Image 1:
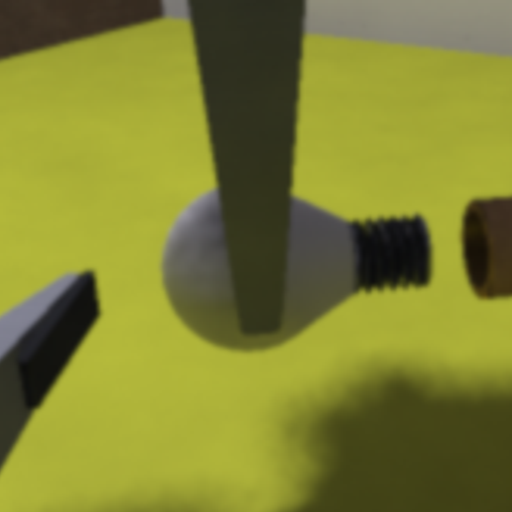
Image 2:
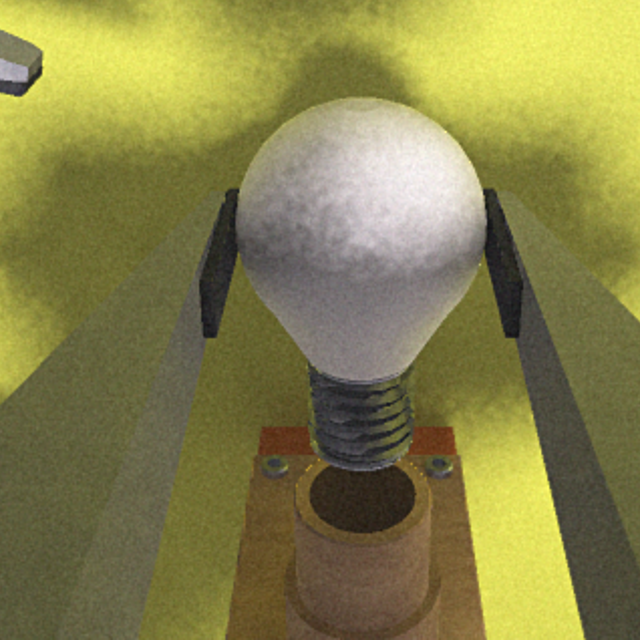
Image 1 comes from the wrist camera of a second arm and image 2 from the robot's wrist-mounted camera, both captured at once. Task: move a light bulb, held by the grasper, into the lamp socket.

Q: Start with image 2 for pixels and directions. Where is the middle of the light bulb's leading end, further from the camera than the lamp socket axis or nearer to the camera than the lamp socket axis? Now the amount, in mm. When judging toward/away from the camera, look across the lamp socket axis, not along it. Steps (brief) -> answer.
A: Image 2: leading end at [361, 437], lamp socket at [362, 493]
Image 1: leading end at [423, 250], lamp socket at [475, 249]
Let g be the gap along the axis, d the offset away from image 2's camera, and s the offset to the right in image 2
s ≈ -0.2 mm
In image 2 it looks 8.3 mm out along the axis: 0.74 g + 0.67 d = 8.3
In image 1 it looks -0.9 mm across the axis (down is positive): 0.9 d - 0.45 s = -0.9
Solving: g = 12.2 mm, d = -1.1 mm
Answer: Nearer, 1.1 mm
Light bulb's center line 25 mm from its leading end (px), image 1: [310, 261]
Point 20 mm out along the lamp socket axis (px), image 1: [388, 257]
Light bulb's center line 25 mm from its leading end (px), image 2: [361, 301]
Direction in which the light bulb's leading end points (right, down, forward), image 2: [0.00, 0.92, 0.38]
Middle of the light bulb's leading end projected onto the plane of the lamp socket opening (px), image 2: [361, 498]
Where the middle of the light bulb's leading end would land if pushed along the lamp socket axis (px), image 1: [476, 245]
